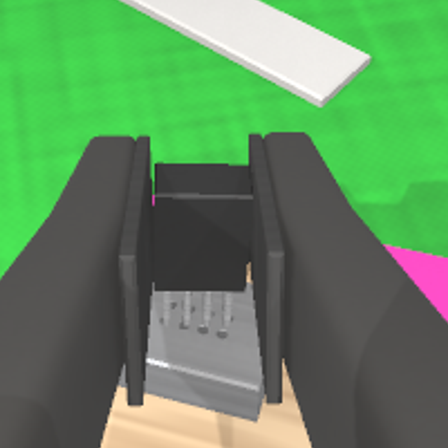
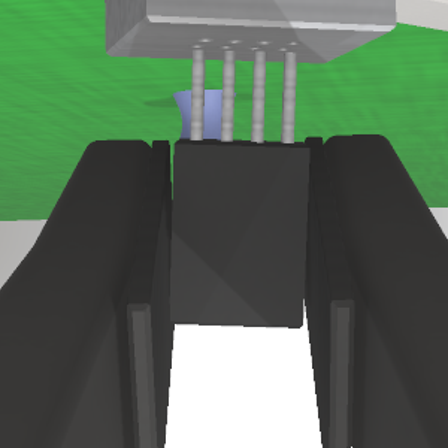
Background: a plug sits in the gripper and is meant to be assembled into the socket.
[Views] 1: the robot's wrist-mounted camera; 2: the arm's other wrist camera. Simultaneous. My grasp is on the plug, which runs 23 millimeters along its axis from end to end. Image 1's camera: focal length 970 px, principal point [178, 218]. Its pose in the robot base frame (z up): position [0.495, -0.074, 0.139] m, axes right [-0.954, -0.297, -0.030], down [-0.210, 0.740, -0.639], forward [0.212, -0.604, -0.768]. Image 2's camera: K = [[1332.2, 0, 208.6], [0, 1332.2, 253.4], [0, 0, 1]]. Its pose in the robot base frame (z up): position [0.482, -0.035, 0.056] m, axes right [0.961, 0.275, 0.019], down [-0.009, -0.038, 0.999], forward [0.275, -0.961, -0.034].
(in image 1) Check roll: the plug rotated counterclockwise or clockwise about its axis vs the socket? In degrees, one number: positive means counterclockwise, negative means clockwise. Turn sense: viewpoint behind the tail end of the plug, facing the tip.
17
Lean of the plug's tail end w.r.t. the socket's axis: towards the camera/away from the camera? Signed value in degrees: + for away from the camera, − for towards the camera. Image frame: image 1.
9
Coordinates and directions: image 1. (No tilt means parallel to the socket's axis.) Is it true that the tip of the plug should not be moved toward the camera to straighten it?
Yes
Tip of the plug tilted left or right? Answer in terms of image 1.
Left
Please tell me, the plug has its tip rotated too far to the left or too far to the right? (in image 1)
Too far to the left.
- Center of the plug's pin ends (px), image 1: [196, 316]
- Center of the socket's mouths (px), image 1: [196, 319]
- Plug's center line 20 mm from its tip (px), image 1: [202, 197]
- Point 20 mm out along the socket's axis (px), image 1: [193, 219]
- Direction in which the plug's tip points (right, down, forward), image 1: [-0.02, 0.75, 0.66]
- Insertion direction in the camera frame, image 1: [0.03, 0.64, 0.77]
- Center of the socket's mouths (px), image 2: [245, 44]
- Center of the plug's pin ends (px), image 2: [244, 51]
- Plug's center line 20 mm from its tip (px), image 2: [237, 288]
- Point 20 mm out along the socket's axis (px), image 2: [249, 284]
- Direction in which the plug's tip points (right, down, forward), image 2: [0.03, -0.99, -0.12]
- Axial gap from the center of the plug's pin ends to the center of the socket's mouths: 0.6 mm
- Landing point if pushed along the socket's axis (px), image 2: [244, 44]
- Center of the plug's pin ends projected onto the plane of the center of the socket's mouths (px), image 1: [196, 319]
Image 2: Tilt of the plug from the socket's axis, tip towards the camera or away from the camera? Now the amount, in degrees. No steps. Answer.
Towards, 9°
